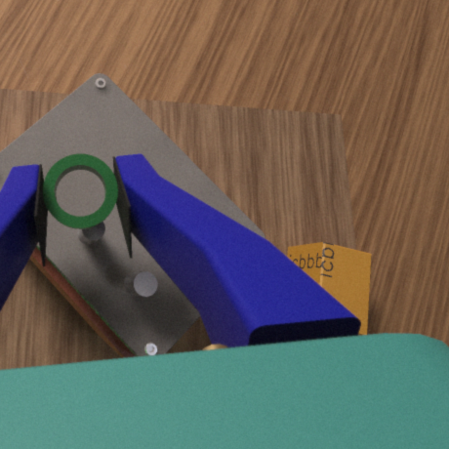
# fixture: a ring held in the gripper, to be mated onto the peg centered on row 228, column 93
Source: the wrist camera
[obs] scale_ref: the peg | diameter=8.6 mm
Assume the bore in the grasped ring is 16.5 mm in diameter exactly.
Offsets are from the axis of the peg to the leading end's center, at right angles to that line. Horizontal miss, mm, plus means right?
-6 mm

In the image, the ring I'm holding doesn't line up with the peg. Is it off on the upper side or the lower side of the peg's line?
upper

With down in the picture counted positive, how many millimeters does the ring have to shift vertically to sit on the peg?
10 mm

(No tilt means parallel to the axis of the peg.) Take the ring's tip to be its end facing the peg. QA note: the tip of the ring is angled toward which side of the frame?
Right

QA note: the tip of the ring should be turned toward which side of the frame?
Left

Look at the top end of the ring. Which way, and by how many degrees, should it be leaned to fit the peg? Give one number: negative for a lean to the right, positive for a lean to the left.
-6°

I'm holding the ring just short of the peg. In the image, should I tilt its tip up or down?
Down

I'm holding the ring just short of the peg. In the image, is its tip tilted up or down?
Up

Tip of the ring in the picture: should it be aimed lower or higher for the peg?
lower
